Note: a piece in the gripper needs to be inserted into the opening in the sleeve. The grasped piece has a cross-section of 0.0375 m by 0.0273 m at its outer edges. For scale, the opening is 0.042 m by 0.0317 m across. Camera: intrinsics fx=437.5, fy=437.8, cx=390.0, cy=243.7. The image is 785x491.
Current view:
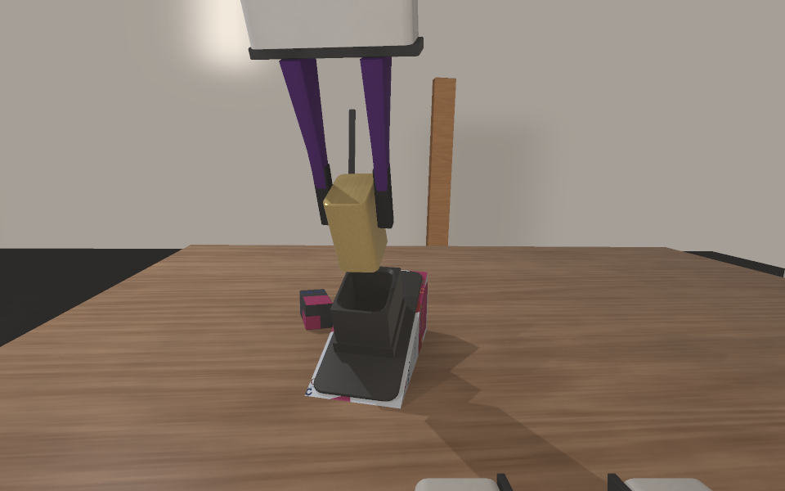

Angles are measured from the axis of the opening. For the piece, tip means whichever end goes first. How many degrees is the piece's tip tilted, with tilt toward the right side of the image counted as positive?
4°
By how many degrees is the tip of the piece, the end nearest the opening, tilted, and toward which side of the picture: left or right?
4° to the right
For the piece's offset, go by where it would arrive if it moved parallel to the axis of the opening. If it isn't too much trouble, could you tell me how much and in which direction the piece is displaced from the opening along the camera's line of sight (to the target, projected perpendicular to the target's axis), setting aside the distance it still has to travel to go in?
8.2 mm away from the camera
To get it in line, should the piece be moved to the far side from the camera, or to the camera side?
To the camera side, 8.2 mm.
